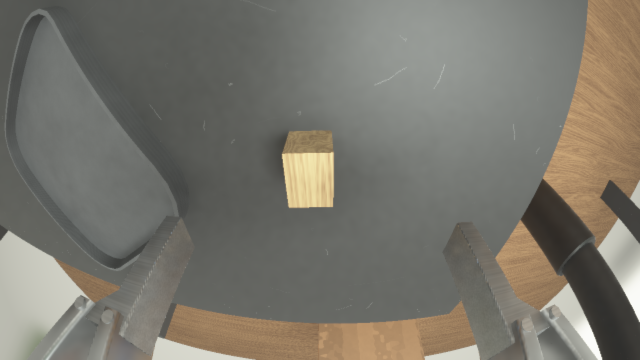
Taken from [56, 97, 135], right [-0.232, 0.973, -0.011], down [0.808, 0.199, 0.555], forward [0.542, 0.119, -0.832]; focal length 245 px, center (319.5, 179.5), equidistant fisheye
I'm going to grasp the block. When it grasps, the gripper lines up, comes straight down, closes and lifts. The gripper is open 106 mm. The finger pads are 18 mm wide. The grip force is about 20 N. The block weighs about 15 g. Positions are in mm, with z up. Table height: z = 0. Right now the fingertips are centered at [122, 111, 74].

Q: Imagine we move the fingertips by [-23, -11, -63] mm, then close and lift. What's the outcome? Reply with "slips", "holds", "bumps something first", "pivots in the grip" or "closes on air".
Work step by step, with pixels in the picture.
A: Open fingertips: [217, 118] and [407, 121]
Their height above the table: 11 mm
Way in: clear.
Between the pads: nothing. They close 3 mm to the side of it.
Answer: closes on air
